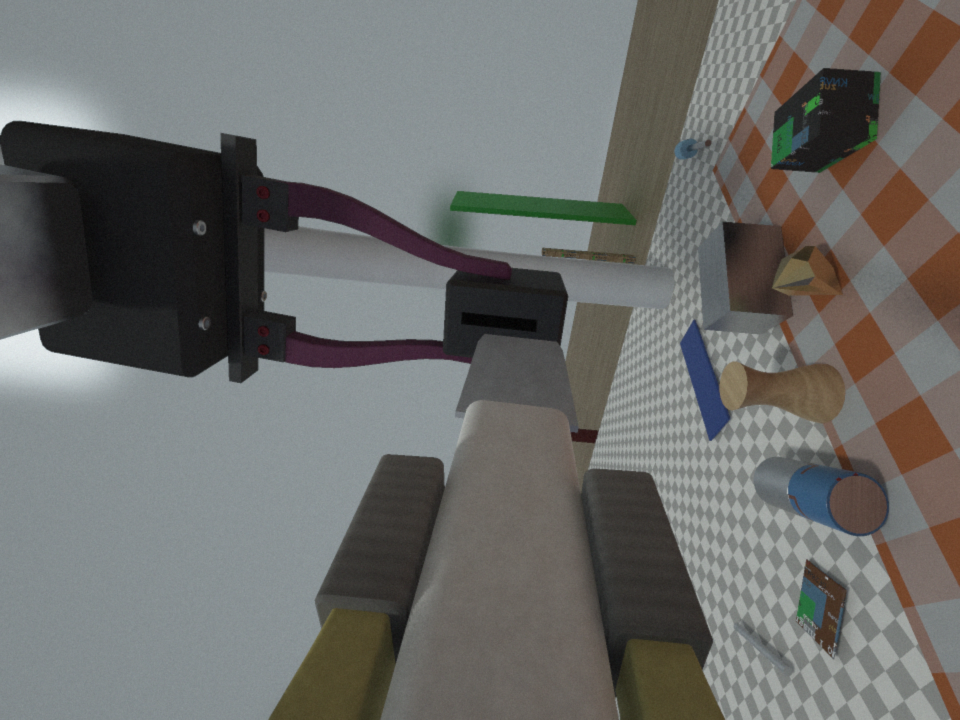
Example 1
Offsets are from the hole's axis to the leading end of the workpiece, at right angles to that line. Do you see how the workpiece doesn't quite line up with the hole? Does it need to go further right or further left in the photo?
It needs to go further left.
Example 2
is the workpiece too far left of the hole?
no
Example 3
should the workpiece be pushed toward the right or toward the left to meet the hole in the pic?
toward the left
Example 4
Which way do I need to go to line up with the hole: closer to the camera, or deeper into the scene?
Deeper into the scene.
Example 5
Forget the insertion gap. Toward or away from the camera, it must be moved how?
Away from the camera
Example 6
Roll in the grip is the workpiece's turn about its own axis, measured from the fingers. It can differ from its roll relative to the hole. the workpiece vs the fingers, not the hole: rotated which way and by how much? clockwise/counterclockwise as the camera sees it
clockwise, 4°
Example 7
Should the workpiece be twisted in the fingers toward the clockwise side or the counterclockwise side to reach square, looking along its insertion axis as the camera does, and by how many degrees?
the counterclockwise side, 4 degrees
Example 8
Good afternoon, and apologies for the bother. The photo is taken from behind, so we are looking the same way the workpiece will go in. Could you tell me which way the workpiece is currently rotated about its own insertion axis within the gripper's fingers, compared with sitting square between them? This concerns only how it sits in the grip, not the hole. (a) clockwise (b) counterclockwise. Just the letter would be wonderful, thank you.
a
